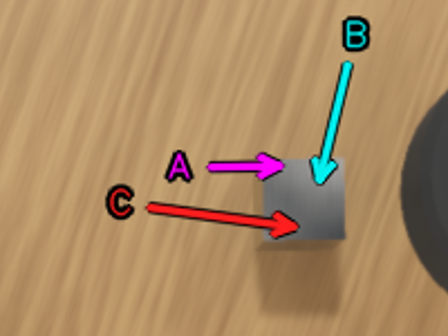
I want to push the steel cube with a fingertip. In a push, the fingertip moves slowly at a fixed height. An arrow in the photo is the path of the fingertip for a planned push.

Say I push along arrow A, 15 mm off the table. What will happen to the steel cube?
It slides, and turns clockwise by about 20° (seen from above).
